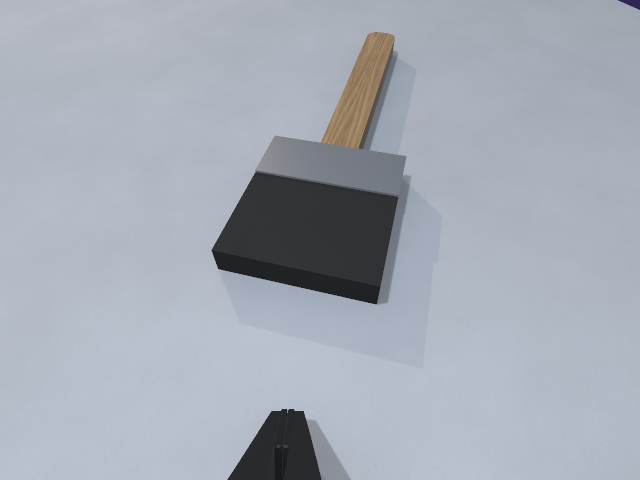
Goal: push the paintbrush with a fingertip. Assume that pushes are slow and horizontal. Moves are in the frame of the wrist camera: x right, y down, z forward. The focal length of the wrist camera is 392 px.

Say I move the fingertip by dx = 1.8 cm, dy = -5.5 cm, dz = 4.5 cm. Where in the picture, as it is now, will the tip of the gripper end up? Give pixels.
(342, 237)

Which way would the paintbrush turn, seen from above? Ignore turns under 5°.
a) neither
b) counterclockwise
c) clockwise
a

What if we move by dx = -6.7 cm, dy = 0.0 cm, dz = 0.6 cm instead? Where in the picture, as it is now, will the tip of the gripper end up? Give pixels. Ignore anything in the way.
(67, 418)
